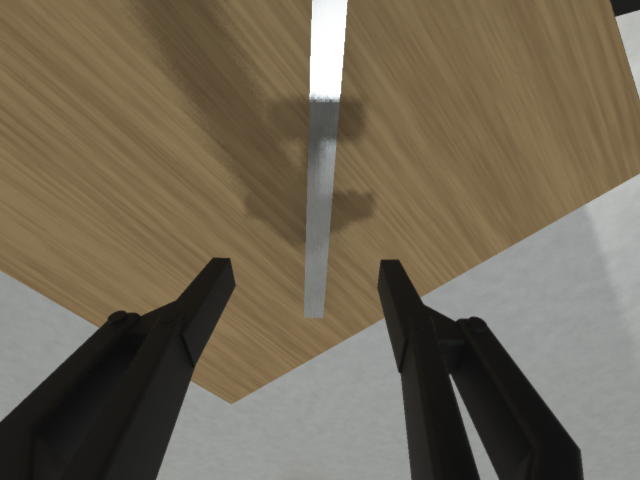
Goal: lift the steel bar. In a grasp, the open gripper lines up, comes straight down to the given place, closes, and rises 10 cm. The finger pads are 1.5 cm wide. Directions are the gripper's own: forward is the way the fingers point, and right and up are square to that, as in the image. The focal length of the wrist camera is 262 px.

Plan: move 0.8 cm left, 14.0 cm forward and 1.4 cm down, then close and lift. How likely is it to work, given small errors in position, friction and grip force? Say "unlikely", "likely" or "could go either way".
likely

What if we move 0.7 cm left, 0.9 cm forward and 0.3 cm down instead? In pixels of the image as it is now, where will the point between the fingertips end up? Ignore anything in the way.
(291, 265)

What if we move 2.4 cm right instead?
(362, 273)

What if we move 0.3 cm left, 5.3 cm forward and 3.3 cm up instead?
(306, 166)

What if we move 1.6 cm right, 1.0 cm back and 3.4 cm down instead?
(342, 349)
